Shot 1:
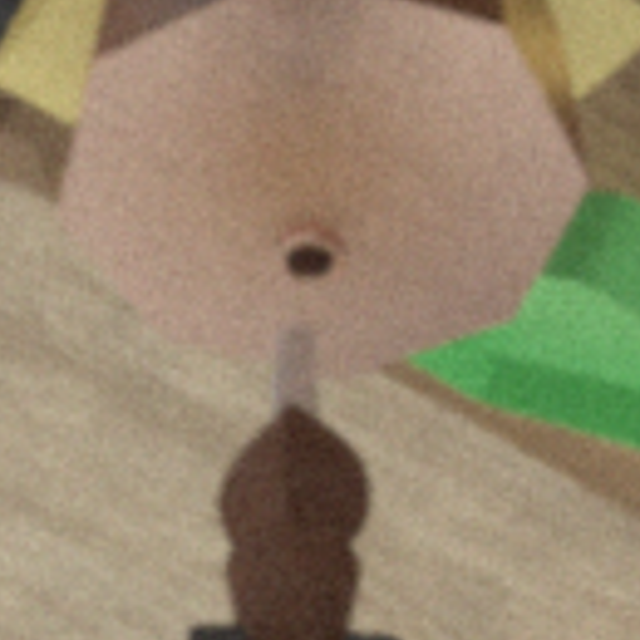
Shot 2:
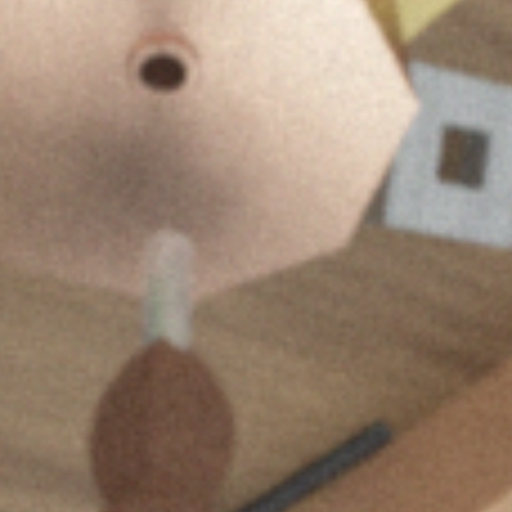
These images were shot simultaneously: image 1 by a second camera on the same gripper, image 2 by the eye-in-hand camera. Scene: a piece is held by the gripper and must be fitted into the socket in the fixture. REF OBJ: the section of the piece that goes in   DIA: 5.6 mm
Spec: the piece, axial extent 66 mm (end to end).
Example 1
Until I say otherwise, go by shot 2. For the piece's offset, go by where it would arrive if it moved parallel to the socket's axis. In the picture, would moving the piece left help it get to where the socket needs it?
Yes
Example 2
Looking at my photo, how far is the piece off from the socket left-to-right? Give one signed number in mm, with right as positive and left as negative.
+1.4 mm
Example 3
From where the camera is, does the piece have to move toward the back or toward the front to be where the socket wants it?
front
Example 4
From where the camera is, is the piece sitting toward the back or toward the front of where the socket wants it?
back
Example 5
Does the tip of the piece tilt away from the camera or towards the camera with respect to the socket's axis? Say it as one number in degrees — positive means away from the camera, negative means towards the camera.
-9.1
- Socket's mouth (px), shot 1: [309, 262]
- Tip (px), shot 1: [297, 341]
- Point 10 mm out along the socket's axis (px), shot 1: [308, 313]
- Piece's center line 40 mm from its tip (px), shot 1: [292, 577]
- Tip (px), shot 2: [168, 245]
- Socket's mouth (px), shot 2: [162, 73]
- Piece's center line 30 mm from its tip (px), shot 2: [160, 455]
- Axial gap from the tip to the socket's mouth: 24.1 mm
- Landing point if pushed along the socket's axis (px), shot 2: [171, 129]
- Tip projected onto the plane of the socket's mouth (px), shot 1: [301, 211]
